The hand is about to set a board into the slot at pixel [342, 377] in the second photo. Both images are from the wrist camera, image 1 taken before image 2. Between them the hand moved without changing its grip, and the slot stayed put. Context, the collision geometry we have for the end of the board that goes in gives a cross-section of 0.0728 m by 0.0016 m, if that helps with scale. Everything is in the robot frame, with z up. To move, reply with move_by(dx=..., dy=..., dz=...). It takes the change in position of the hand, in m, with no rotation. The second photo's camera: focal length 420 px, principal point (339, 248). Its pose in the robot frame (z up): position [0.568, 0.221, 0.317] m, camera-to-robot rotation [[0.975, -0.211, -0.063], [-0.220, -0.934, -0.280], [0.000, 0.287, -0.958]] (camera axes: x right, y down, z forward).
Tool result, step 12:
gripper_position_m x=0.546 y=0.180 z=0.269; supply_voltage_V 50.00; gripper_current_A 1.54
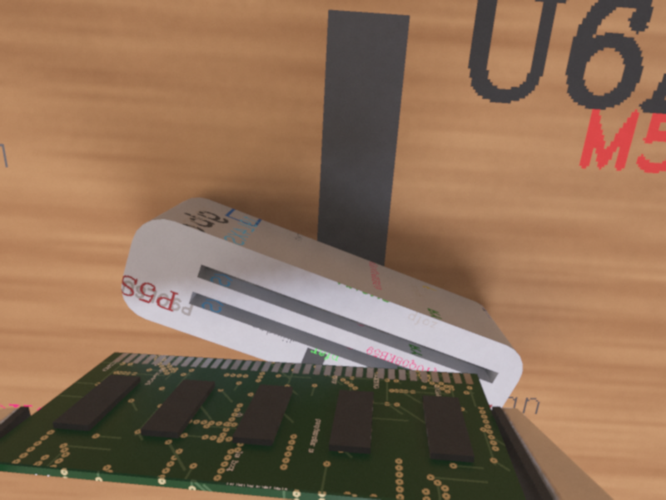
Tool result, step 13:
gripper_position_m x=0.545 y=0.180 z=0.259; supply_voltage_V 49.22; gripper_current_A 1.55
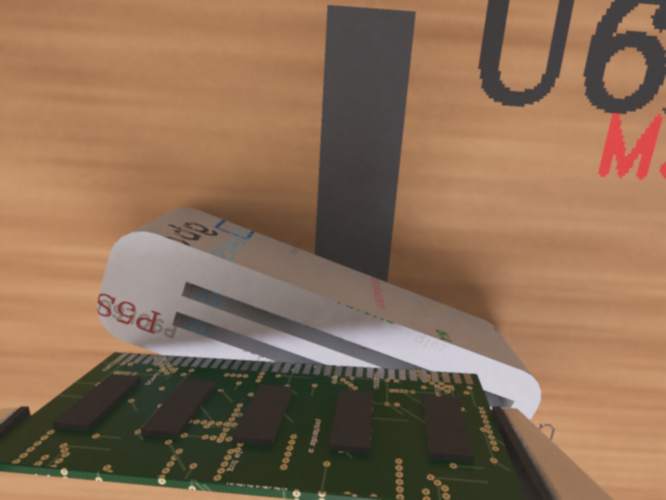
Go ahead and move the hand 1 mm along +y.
move_by(dx=0.000, dy=0.001, dz=0.000)
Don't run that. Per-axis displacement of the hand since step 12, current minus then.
x=-0.001 y=0.000 z=-0.010
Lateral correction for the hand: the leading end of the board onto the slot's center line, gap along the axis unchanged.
move_by(dx=0.009, dy=-0.009, dz=0.000)
